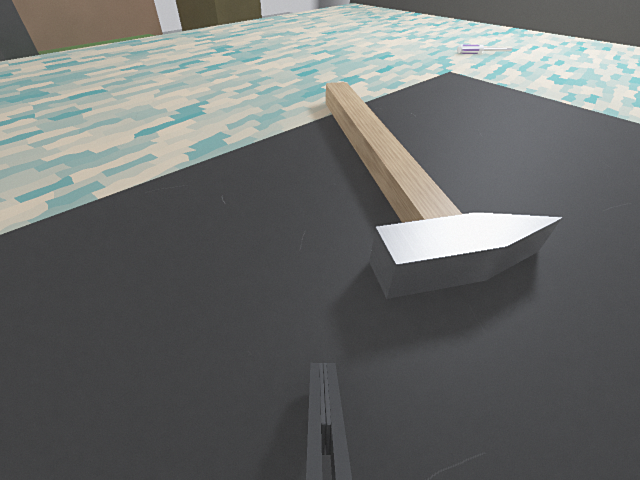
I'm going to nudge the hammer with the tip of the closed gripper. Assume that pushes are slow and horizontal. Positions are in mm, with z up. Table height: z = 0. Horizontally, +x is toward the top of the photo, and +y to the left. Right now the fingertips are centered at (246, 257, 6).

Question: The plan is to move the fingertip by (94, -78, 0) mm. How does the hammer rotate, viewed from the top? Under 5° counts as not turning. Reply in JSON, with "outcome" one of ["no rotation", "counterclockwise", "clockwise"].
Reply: {"outcome": "no rotation"}

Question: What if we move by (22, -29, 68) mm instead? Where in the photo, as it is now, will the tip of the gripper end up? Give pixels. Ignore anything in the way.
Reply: (414, 220)

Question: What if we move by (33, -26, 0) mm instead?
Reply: (373, 310)

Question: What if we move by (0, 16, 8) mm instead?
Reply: (283, 365)
